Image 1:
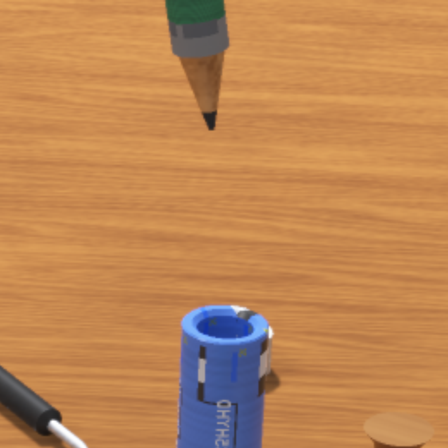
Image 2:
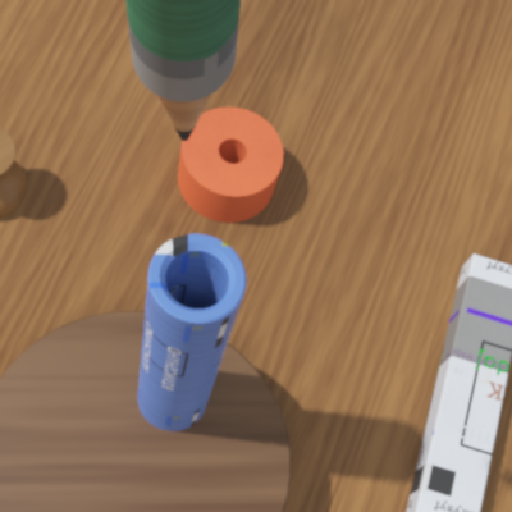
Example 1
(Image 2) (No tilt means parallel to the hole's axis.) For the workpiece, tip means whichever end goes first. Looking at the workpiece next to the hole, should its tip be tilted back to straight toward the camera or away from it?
Its tip should be tilted back toward the camera.
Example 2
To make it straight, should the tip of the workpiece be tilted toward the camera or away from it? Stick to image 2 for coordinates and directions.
The tip should be tilted 9.0° toward the camera.
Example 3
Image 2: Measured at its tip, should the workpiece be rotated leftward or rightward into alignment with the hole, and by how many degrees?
Leftward, 4.1°
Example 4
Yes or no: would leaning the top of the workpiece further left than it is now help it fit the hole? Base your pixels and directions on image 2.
no
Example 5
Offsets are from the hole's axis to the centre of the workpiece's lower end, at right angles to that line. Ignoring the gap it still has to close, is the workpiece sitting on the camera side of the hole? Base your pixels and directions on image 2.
Yes
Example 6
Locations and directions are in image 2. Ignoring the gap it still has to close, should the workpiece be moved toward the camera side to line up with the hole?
No
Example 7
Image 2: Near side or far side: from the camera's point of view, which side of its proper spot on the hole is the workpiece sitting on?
Near side
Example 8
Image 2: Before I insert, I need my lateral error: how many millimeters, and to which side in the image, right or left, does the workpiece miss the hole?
6.1 mm, left
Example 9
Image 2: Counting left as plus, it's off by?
6.1 mm
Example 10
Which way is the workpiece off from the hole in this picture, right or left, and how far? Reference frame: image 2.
Left, 6.1 mm
